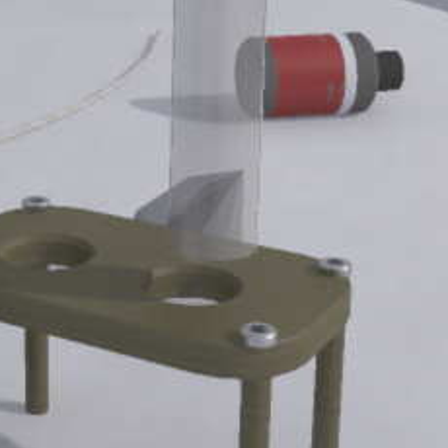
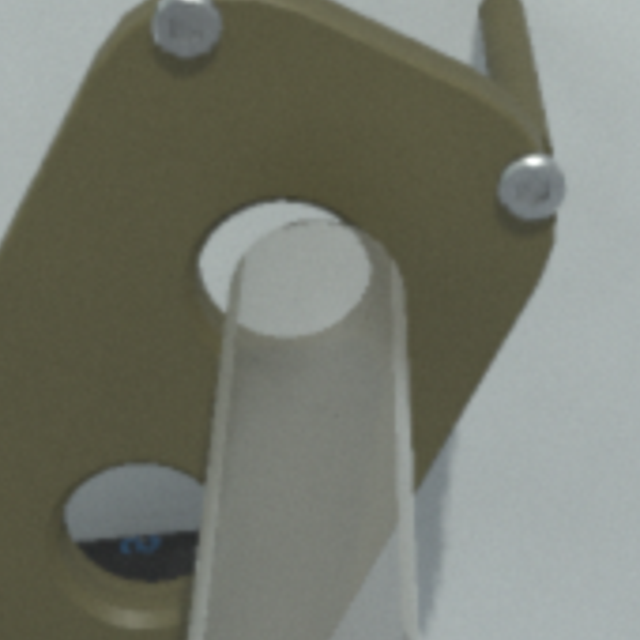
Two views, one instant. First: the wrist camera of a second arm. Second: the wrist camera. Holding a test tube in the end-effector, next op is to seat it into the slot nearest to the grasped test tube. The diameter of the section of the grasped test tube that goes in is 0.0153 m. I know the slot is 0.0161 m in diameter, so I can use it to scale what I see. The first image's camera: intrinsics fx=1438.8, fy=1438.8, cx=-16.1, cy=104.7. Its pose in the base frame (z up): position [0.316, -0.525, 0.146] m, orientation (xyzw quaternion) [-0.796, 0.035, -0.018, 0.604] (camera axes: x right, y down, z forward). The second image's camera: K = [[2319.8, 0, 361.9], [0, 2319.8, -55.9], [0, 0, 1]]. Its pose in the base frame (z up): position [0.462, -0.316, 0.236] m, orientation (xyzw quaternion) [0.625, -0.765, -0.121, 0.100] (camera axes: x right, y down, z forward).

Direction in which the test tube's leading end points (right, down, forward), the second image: [0.00, -0.31, 0.95]
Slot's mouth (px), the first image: (191,284)
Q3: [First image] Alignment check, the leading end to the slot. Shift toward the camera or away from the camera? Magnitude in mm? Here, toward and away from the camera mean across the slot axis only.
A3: 3.0 mm away
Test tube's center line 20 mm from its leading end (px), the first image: (215,139)
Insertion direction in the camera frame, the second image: [0.00, -0.31, 0.95]
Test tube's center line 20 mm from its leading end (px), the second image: (312,409)
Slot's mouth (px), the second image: (284,288)
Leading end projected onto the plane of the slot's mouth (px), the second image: (318,254)
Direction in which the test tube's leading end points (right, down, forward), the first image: [0.01, 0.96, 0.27]
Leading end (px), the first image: (212,249)
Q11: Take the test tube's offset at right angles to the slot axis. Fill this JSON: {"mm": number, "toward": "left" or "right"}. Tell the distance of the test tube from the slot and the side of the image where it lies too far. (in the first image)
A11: {"mm": 3.5, "toward": "right"}
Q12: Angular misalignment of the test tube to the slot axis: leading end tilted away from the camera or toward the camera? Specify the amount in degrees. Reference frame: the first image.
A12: 0.0°
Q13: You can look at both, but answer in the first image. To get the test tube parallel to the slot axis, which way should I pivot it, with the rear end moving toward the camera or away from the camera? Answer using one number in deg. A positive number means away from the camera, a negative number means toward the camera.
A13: 0.0
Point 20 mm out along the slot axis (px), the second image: (276,397)
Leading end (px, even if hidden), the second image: (316,294)
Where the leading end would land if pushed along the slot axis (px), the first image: (210,291)
